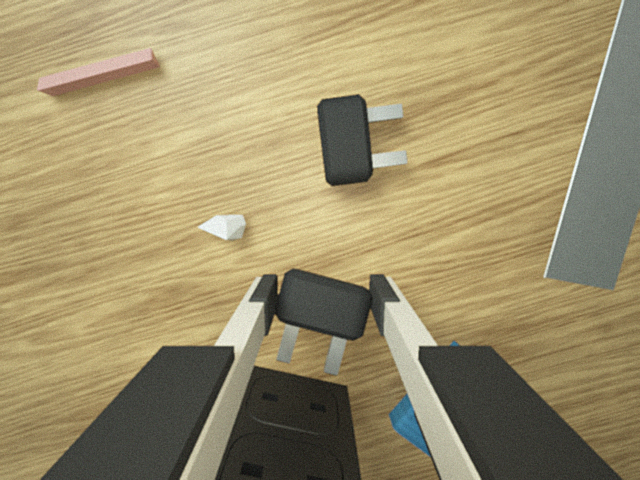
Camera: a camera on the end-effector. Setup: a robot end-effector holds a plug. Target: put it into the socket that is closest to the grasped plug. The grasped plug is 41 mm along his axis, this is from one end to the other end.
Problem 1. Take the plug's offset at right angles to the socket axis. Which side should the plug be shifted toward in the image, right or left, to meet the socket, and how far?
Left, 1.7 mm

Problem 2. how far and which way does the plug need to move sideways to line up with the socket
1.7 mm left

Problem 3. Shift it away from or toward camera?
Toward

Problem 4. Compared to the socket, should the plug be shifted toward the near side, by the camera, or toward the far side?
Toward the near side, 2.9 mm.

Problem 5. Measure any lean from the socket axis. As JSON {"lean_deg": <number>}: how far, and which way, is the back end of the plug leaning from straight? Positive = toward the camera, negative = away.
{"lean_deg": -9.1}
